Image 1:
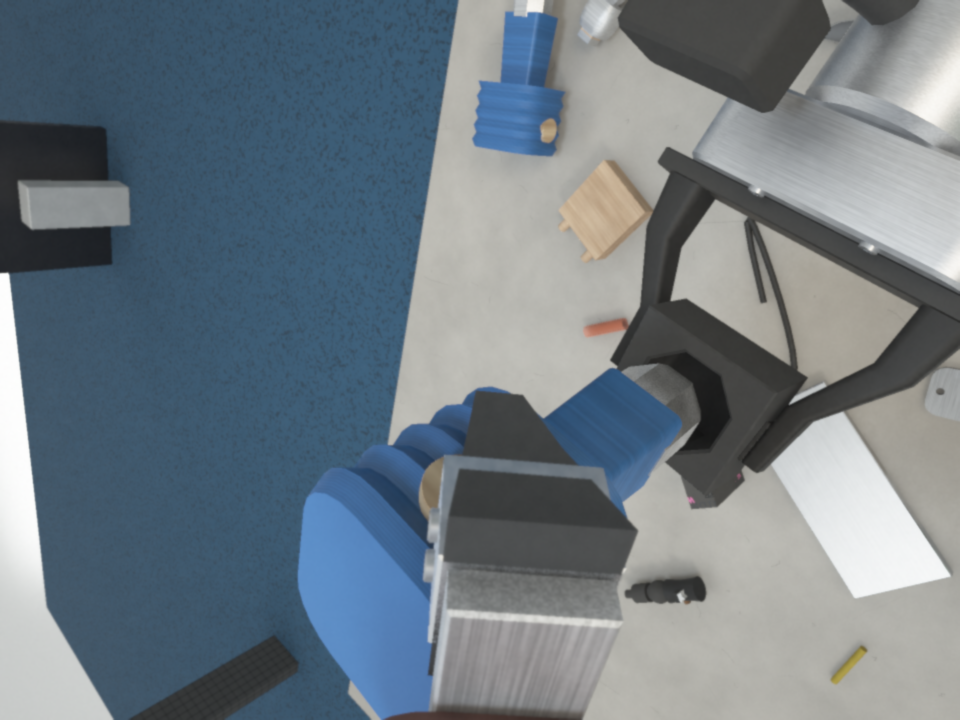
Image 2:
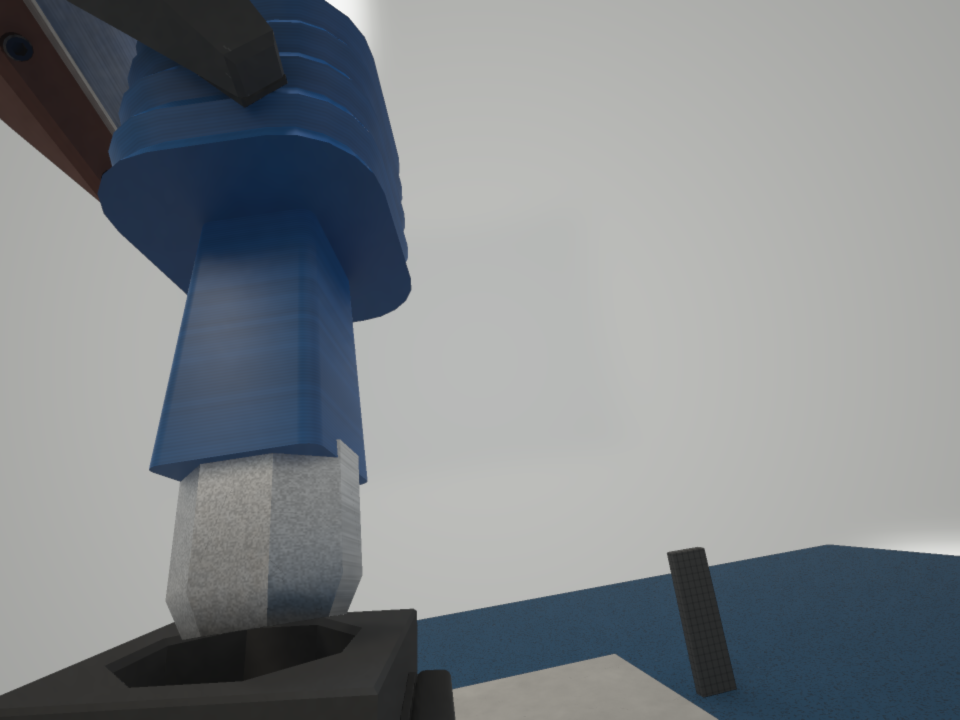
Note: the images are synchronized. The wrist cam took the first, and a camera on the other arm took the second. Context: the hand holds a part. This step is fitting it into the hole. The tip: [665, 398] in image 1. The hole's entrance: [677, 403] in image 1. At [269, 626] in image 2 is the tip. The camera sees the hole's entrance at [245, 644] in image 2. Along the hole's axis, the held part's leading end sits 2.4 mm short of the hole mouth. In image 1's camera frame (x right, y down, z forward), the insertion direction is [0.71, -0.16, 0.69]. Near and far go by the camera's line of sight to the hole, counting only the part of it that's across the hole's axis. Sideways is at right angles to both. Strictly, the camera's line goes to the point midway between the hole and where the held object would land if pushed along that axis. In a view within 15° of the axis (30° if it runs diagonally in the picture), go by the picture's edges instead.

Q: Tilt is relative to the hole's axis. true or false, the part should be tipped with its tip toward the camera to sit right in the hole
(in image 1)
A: false

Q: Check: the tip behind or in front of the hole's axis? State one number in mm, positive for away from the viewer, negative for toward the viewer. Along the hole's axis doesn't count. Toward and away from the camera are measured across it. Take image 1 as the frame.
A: +1.7

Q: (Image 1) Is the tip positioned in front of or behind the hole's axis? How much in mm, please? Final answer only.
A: behind, 1.7 mm

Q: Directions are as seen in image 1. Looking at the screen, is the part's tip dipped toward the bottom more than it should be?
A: No

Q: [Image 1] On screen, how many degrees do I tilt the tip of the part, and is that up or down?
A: 10°, down
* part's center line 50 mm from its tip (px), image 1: [566, 475]
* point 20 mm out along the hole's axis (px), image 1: [642, 418]
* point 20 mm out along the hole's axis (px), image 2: [256, 503]
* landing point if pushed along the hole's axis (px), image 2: [267, 643]
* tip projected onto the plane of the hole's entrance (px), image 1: [669, 396]
